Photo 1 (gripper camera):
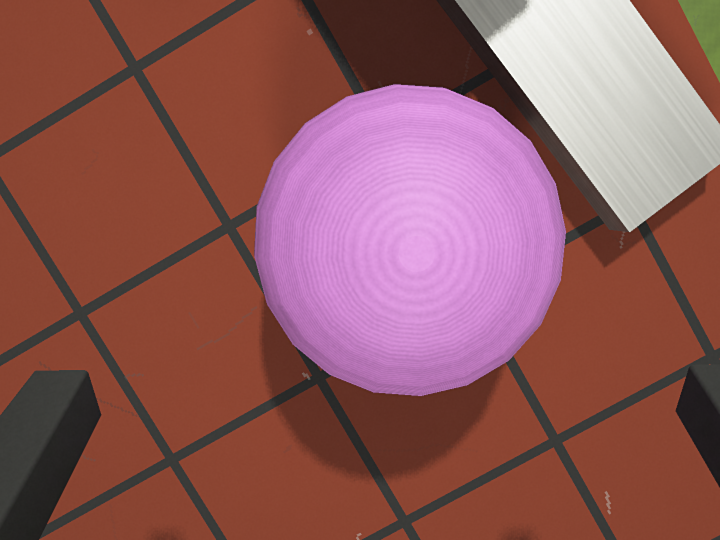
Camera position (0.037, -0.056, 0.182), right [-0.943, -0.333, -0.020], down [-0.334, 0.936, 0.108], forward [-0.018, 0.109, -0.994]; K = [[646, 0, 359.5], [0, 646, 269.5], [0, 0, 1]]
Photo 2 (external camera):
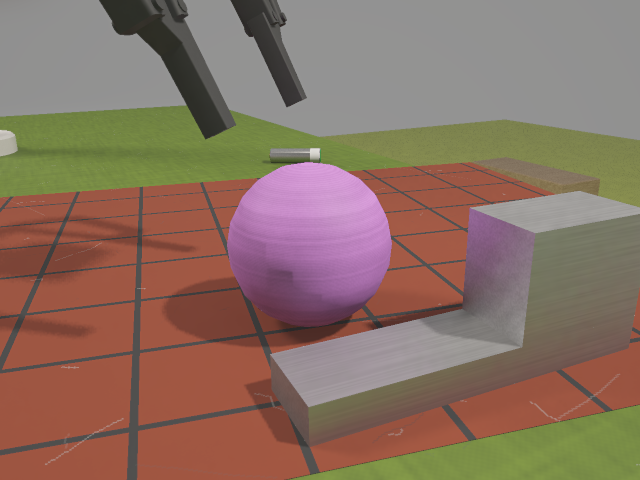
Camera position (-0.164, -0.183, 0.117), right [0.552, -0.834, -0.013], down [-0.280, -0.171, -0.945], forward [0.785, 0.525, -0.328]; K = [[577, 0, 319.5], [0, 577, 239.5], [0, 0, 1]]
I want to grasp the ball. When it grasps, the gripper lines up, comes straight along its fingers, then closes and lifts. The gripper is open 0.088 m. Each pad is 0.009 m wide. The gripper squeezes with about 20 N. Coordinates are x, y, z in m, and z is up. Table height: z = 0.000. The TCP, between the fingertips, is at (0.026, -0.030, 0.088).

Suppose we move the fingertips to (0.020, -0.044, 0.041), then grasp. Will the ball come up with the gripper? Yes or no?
Yes
